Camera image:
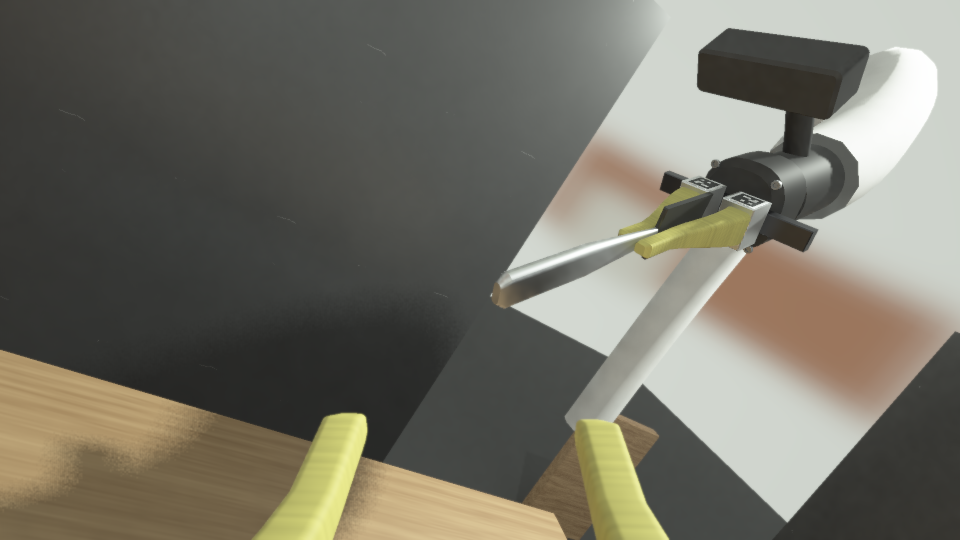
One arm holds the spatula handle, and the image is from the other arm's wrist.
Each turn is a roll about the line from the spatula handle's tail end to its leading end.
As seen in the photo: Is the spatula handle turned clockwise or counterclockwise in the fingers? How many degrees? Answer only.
Clockwise, 7°

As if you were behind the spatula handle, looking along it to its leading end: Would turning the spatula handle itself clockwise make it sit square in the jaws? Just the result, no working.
Yes
